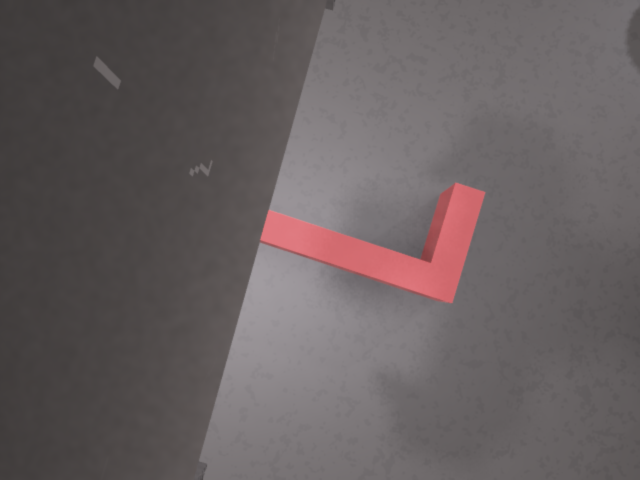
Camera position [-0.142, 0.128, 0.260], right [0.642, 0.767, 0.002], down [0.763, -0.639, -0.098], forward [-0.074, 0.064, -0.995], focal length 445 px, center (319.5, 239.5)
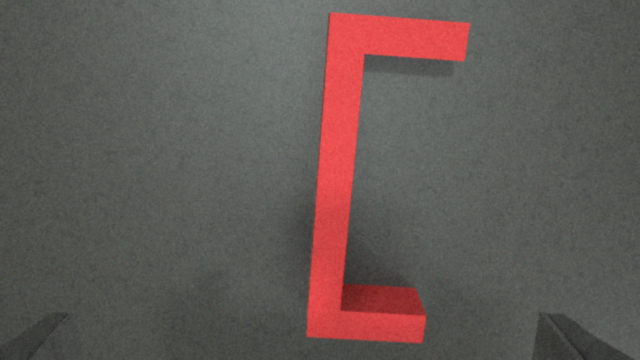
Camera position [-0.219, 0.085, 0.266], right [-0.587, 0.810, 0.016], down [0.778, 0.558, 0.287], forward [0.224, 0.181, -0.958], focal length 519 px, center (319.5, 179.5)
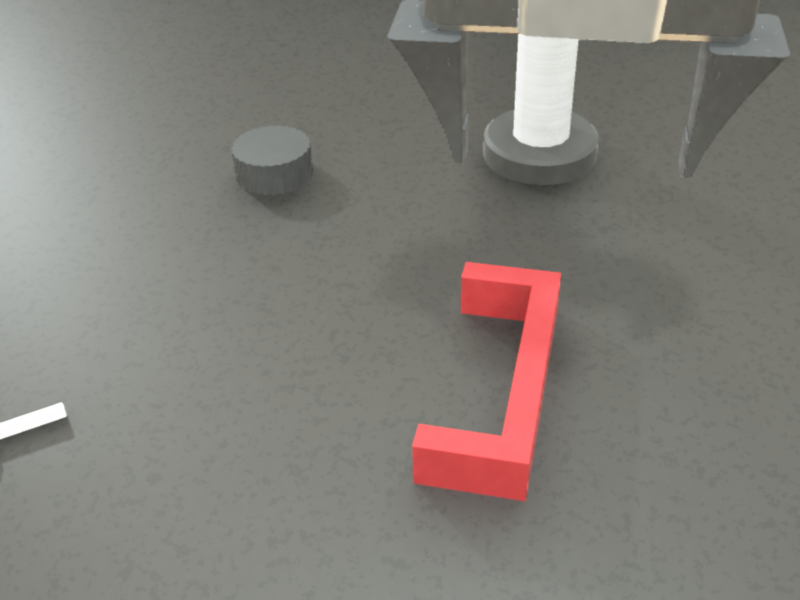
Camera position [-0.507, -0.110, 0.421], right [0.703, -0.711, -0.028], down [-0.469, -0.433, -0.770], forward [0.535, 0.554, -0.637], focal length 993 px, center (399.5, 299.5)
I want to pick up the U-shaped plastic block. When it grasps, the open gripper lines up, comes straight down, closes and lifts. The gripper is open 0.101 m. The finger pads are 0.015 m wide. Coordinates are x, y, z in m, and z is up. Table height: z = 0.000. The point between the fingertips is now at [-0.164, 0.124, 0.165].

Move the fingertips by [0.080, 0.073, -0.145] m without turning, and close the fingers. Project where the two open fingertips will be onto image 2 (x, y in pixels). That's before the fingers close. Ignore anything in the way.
[241, 356] and [425, 356]

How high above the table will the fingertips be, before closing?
0.020 m

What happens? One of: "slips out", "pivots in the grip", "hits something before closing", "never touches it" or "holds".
never touches it
